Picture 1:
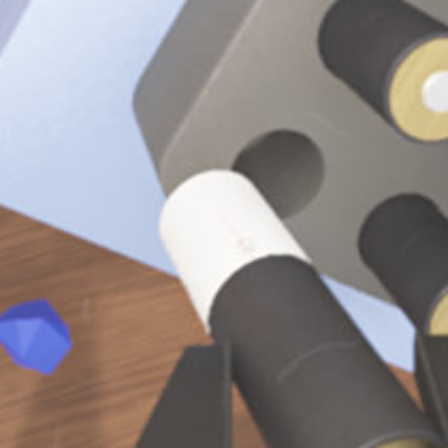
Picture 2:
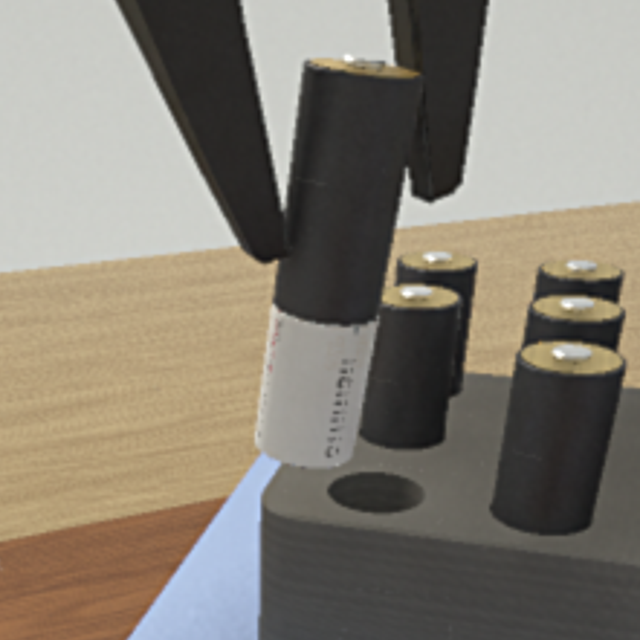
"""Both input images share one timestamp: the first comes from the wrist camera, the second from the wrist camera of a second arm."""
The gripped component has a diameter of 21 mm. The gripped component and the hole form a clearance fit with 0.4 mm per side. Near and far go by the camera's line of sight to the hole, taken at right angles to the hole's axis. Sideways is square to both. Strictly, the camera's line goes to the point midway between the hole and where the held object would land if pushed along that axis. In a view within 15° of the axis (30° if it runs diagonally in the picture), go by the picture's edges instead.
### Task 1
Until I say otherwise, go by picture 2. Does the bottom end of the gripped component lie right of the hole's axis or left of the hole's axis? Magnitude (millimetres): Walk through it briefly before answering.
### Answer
Tip at (303, 447), hole at (376, 492)
Gap along the axis ≈ 12.9 mm
Pushed straight in, it lands at (301, 502)
Its miss has a component of 74.4 px left
Scale that way ≈ 4.53 px/mm
Offset = 74.4 / 4.53 = 16.4 mm
Final answer: Left, 16.4 mm

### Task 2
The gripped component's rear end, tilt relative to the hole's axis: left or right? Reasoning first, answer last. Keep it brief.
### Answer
Tip at (303, 447)
50 mm back along its center line: (344, 193)
If it were straight, that would be at (313, 190)
The difference has a component of 30.4 px right
At about 5.47 px/mm, that's 30.4 / 5.47 = 5.6 mm
Its rear end leans asin(5.6 / 50) = 6° that way, so its tip points left
Final answer: Right

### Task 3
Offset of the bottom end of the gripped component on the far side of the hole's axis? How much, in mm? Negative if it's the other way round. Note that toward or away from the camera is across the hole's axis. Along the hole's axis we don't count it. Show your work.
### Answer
Picture 2: tip at (303, 447), hole at (376, 492)
Picture 1: tip at (210, 217), hole at (277, 175)
Let g be the gap along the axis, d the offset away from picture 2's camera, and s the offset to the right in picture 2
s ≈ -16.4 mm
In picture 2 it looks 8.4 mm out along the axis: 0.91 g + 0.42 d + 0.02 s = 8.4
In picture 1 it looks -15.7 mm across the axis (right is positive): 0.8 d + 0.6 s = -15.7
Solving: g = 13.0 mm, d = -7.3 mm
Final answer: -7.3
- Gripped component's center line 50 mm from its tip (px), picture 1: (318, 391)
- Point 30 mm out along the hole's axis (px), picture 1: (325, 246)
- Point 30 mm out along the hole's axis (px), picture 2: (387, 358)
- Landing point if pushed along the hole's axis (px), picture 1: (197, 188)

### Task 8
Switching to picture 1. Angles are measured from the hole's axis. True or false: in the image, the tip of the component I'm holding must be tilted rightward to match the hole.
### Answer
True

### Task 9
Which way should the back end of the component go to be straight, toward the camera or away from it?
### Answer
Toward the camera, by 5°.

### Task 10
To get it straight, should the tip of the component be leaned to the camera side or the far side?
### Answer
Lean it 5° to the far side.
